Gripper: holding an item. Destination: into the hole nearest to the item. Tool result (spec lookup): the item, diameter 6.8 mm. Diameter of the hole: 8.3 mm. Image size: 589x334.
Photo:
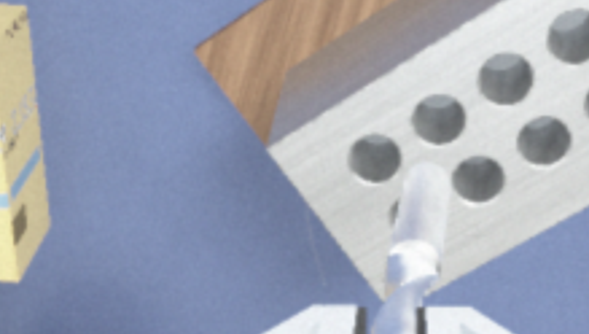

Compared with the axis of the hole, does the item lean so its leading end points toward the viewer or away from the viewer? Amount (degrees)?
Away, 5 deg
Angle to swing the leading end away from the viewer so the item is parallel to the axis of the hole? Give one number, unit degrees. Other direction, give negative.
-5
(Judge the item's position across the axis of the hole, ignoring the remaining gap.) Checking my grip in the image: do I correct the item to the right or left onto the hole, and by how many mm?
Right, 2.1 mm
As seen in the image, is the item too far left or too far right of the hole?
Too far left
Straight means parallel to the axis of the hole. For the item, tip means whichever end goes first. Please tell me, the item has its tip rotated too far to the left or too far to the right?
Too far to the right.
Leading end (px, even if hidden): (427, 183)
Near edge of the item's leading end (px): (426, 165)
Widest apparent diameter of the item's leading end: 38 px
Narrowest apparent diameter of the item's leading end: 35 px
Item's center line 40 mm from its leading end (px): (406, 309)
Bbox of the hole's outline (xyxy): [413, 96, 465, 146]
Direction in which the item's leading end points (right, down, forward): [0.08, -0.51, 0.86]
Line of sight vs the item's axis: 21 deg
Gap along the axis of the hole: 18.8 mm
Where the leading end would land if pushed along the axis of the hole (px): (426, 131)
